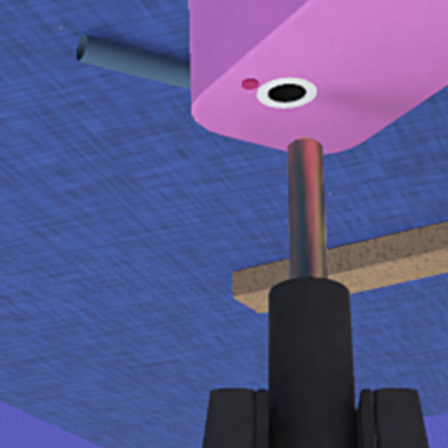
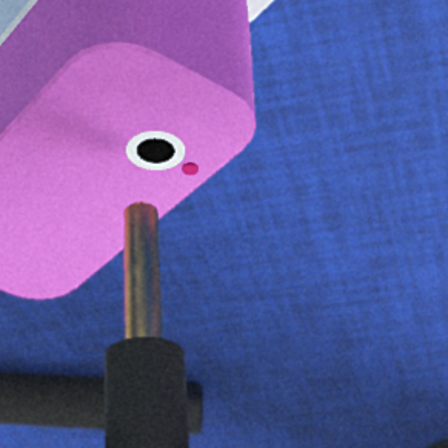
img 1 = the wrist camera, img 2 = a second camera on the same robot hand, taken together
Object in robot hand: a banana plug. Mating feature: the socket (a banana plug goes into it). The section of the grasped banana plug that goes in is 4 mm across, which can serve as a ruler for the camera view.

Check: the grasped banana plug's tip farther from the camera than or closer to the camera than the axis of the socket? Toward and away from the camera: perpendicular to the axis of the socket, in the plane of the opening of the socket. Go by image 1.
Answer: closer
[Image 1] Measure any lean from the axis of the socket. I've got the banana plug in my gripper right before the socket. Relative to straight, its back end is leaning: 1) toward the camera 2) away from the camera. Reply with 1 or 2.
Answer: 1
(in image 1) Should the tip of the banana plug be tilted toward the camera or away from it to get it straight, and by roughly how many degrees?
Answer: Toward the camera, 5°
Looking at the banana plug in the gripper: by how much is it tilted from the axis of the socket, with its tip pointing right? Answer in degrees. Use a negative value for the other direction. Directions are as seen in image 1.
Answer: 3
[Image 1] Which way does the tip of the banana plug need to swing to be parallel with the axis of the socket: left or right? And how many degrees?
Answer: left, 3°
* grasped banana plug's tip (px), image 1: (305, 143)
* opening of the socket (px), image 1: (286, 93)
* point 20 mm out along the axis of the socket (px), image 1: (299, 255)
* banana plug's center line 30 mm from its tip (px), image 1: (312, 414)
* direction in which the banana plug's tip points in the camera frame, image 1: [0.00, -0.77, 0.64]
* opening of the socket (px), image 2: (155, 150)
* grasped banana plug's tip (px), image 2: (140, 207)
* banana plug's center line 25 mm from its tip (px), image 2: (146, 420)
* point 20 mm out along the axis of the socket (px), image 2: (151, 294)
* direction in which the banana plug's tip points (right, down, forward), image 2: [0.00, -0.77, 0.64]
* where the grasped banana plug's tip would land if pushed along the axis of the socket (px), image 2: (142, 158)
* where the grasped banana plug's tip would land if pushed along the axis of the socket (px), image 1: (300, 86)
